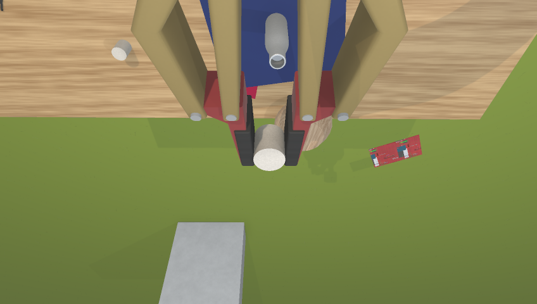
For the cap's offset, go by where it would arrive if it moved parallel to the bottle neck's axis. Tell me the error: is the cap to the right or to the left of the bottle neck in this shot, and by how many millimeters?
To the left, 6.6 millimeters
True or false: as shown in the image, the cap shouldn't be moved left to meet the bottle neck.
True
